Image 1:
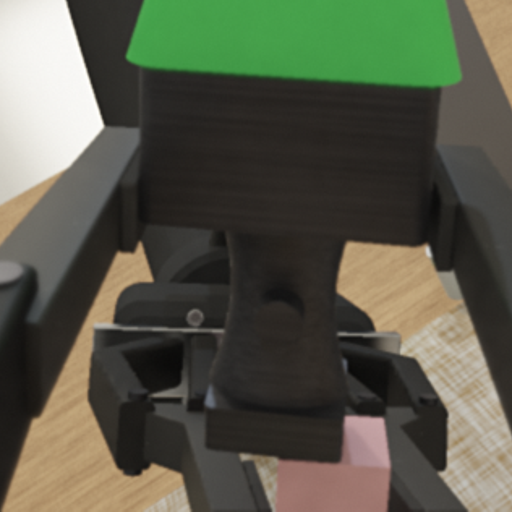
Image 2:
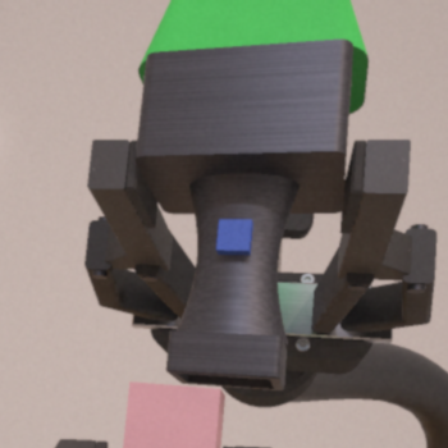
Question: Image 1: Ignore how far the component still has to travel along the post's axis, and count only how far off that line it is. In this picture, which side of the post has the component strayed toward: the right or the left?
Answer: It has strayed toward the left.

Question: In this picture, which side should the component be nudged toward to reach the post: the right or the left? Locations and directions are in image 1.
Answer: It should be nudged toward the right.

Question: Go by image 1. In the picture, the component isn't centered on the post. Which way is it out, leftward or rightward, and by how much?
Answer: Leftward, 9 mm

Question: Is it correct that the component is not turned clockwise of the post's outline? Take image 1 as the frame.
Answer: No

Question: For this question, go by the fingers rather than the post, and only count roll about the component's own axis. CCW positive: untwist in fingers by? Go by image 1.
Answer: +4°

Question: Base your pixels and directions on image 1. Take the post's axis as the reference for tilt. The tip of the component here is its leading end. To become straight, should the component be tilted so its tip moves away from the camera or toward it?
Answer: It should be tilted so its tip moves toward the camera.
